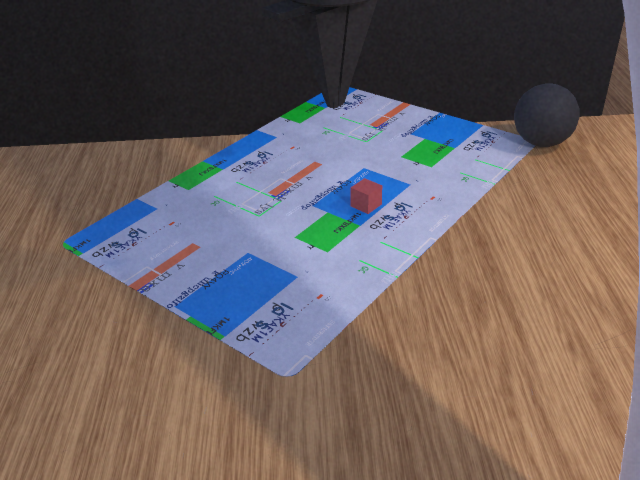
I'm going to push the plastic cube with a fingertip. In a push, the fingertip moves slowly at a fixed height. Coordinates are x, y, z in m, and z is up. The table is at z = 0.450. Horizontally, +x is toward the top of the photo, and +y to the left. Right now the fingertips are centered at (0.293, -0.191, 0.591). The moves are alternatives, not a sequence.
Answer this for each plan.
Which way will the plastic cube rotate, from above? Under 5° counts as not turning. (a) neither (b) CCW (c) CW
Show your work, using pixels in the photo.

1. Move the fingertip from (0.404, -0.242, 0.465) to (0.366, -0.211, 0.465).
Center of mass: (366, 196)
Path: (386, 169) to (358, 189)
Looking along the push, its line passes 0.009 m right of the center of mass.
Pushing on the right turns it counterclockwise.
Answer: b

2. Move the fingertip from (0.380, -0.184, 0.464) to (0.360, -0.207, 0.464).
Center of mass: (366, 196)
Path: (330, 184) to (353, 194)
Looking along the push, its line passes 0.009 m right of the center of mass.
Pushing on the right turns it counterclockwise.
Answer: b

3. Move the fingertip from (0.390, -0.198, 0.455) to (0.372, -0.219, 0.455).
Center of mass: (366, 196)
Path: (344, 186) to (366, 195)
Looking along the push, its line passes 0.008 m left of the center of mass.
Pushing on the left turns it clockwise.
Answer: c
